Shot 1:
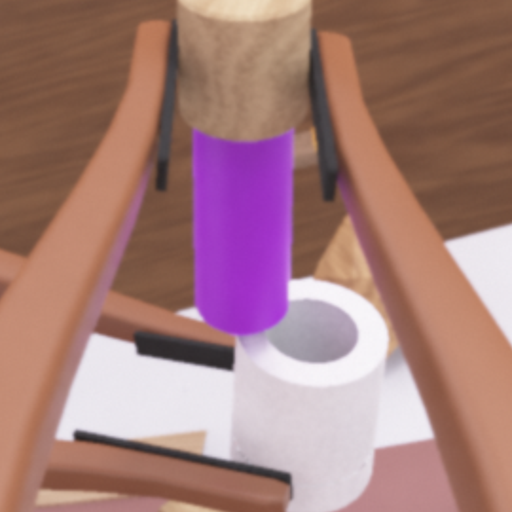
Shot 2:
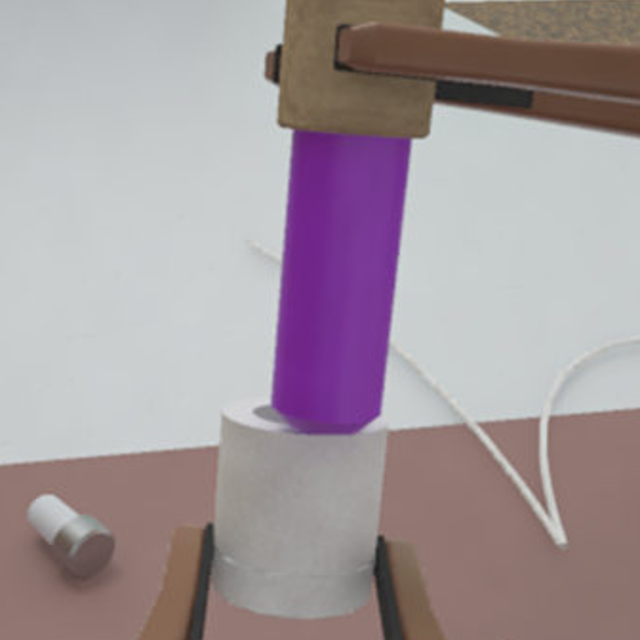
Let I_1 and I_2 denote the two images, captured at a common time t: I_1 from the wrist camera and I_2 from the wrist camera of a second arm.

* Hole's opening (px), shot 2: (304, 414)
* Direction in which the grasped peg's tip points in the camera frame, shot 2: [-0.07, 0.95, 0.32]
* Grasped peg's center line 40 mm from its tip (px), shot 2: (358, 69)
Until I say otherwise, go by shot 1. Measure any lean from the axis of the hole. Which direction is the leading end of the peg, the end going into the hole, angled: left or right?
right
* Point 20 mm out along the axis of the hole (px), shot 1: (322, 212)
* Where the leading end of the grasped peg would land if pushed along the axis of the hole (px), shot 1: (241, 320)
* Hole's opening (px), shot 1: (311, 329)
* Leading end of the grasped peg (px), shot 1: (242, 313)
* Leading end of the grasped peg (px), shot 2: (324, 423)
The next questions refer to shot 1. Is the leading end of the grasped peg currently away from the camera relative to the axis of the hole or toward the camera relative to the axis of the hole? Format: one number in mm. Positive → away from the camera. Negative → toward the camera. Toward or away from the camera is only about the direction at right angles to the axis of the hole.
0.5
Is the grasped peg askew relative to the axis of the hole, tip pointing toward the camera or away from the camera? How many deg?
0 degrees
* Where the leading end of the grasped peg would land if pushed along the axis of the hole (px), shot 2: (323, 434)
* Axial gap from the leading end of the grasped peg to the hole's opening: 1.3 mm
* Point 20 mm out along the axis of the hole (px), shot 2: (317, 257)
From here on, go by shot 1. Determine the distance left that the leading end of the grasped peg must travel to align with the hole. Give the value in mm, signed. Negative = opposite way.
-10.1
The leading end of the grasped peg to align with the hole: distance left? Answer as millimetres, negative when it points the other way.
-10.1
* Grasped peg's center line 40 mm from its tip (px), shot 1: (243, 65)
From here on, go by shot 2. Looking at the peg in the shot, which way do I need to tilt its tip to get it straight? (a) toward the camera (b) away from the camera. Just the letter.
a
